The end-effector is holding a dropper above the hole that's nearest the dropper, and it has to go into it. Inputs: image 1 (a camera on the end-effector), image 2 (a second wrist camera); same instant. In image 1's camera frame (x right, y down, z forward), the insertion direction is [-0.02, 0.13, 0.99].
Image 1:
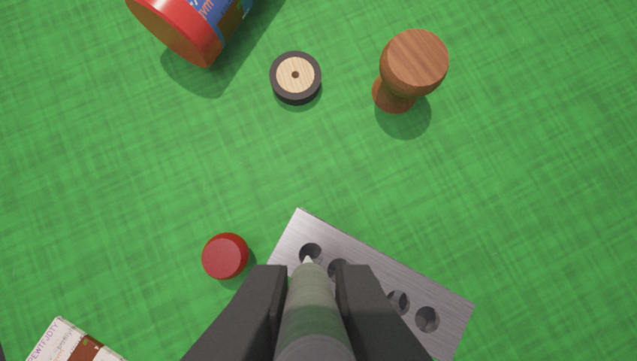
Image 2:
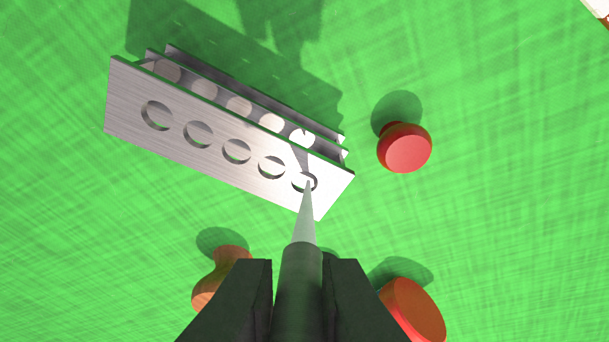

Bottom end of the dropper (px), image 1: (307, 257)
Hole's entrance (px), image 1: (310, 255)
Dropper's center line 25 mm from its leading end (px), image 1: (308, 267)
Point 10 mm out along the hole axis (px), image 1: (310, 258)
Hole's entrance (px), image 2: (304, 182)
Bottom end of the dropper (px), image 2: (308, 181)
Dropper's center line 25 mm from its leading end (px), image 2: (305, 213)
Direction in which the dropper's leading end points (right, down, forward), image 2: [0.06, -0.53, 0.84]
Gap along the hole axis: 0.2 mm
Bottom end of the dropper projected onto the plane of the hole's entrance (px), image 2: (308, 180)
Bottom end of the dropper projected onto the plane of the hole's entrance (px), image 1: (307, 257)

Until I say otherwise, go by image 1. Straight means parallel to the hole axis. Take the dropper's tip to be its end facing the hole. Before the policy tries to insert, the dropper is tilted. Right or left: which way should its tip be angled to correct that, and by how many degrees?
Right, 2 degrees

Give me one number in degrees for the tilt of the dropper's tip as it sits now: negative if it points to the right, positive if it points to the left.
+2°

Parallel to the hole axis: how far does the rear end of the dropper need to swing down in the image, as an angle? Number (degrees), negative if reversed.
0

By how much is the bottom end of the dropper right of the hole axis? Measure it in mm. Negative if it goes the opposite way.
-2.0

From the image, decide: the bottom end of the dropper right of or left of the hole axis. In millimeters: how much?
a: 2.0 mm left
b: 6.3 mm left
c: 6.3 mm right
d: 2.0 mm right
a

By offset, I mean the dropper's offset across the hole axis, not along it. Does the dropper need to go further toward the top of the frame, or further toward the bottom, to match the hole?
Further toward the top

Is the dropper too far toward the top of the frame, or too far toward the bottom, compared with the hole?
Too far toward the bottom

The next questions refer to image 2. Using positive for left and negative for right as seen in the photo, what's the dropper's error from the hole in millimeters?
-2.0 mm

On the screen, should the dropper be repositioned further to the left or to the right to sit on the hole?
It should be repositioned further to the left.
